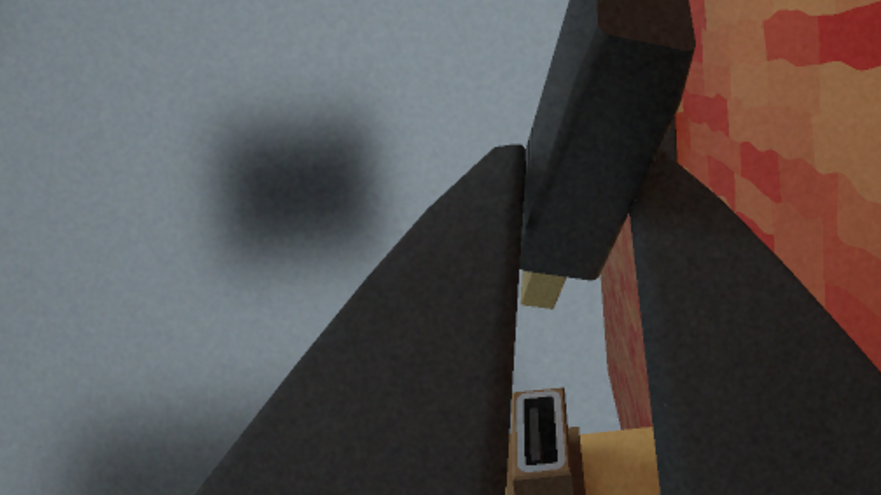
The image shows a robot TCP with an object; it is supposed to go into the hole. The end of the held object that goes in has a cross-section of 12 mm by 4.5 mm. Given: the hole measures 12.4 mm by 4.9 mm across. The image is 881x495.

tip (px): (538, 269)
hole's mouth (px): (539, 429)
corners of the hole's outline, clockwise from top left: (523, 399), (553, 396), (558, 462), (525, 466)
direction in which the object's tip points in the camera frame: [-0.25, 0.68, 0.69]
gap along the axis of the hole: 3.17 cm
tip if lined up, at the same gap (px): (523, 274)
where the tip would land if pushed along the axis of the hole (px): (552, 424)
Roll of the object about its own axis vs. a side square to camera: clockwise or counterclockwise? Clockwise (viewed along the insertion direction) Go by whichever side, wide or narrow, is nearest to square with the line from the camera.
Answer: counterclockwise
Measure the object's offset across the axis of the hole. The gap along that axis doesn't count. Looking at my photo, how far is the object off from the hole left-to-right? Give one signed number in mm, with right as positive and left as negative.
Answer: +2.1 mm
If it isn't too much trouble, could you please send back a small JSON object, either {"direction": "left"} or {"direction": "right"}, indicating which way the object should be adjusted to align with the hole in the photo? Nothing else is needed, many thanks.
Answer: {"direction": "left"}
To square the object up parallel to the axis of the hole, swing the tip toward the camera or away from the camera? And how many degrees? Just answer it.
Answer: toward, 16°
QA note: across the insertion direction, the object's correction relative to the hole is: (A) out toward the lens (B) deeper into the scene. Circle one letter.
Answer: A
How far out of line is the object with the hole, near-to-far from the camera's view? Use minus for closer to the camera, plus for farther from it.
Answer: +0.6 mm
